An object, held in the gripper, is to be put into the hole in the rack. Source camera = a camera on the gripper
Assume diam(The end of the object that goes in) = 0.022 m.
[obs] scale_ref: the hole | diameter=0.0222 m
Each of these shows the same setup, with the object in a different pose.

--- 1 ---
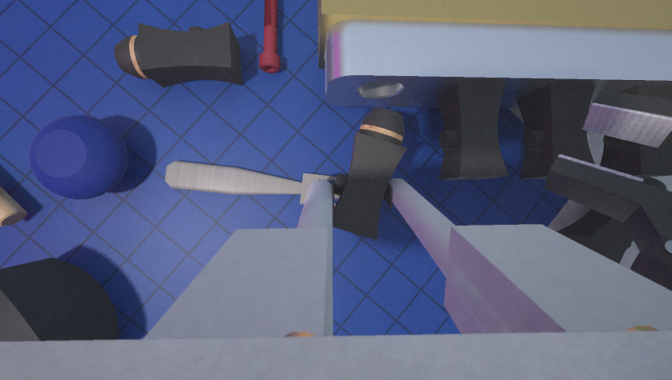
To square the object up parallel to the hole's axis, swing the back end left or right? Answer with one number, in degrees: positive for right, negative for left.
19

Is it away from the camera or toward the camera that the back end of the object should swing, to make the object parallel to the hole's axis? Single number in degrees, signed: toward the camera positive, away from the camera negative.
3
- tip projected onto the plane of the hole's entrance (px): [387, 87]
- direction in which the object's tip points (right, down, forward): [0.30, -0.95, -0.08]

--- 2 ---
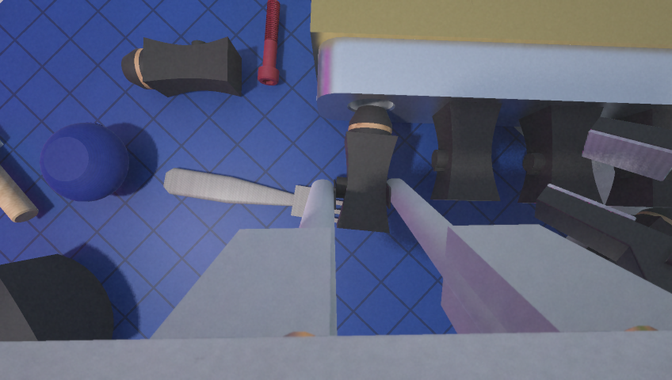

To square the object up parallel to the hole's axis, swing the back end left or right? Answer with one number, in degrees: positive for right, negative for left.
3

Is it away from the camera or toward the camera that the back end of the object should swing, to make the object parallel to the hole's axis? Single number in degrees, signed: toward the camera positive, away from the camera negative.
-1
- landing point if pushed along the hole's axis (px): [371, 108]
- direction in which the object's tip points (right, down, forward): [0.10, -0.99, 0.04]

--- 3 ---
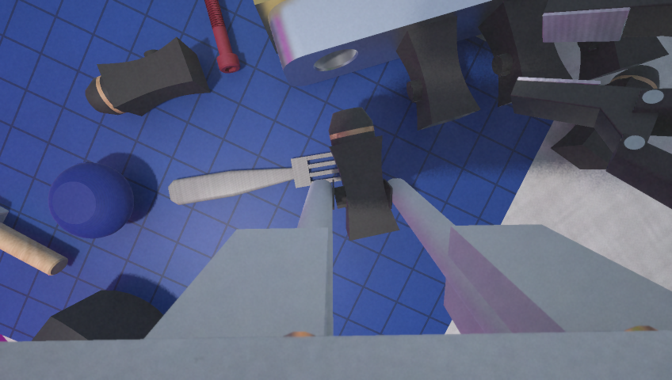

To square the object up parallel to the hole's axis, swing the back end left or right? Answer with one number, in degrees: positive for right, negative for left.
5

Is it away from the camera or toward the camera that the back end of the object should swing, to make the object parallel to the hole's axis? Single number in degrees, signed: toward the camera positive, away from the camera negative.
4
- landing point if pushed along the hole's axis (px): [331, 54]
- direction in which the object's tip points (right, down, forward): [-0.21, -0.97, -0.15]
